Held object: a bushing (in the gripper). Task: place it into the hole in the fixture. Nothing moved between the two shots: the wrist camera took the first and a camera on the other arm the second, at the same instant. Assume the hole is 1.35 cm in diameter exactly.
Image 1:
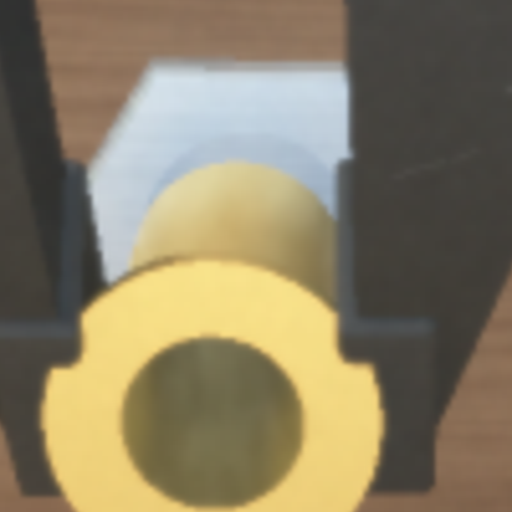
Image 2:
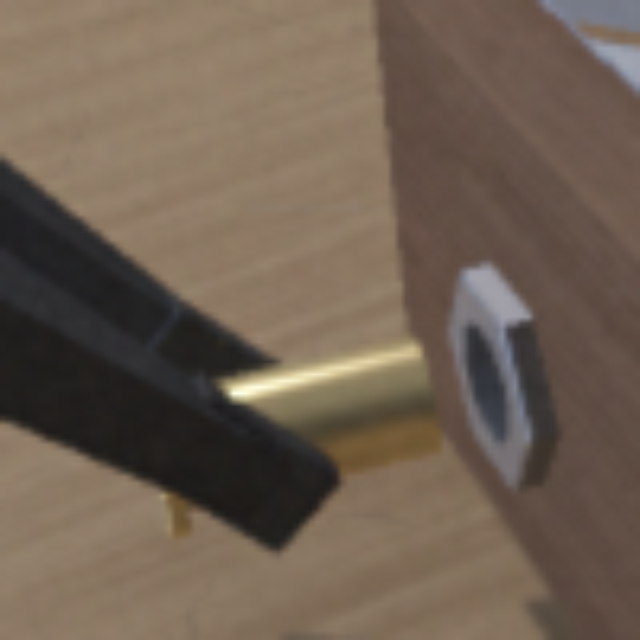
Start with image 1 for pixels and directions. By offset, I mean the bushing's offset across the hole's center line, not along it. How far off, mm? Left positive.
1 mm

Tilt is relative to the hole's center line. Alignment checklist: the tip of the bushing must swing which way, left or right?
left

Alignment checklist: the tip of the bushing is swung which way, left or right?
right

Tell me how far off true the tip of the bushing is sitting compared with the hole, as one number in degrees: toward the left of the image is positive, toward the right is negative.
-5°
